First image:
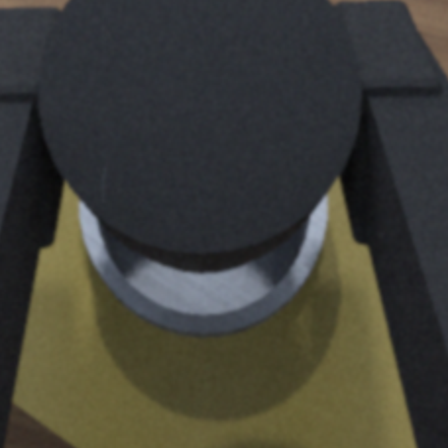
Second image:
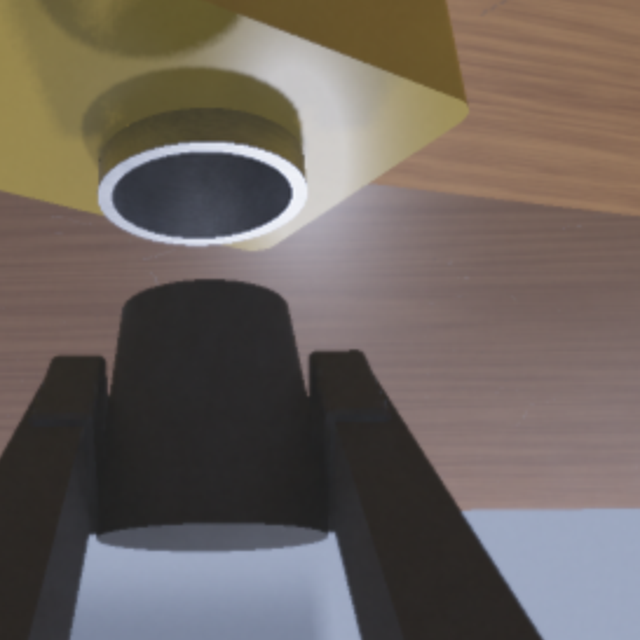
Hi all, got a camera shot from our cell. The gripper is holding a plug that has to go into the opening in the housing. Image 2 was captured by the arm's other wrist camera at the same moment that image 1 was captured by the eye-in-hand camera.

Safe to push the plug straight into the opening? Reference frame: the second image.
Yes. It's lined up and straight, so push it straight in.
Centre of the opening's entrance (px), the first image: (202, 197)
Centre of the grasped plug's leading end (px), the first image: (201, 162)
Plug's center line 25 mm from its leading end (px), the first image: (198, 90)
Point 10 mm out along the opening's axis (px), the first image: (201, 177)
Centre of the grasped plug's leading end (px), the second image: (204, 311)
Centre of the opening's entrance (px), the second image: (202, 199)
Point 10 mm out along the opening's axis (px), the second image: (203, 266)
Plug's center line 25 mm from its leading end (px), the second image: (211, 518)
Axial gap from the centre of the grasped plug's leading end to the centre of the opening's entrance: 16 mm
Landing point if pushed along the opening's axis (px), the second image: (202, 199)
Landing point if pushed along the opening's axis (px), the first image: (202, 196)
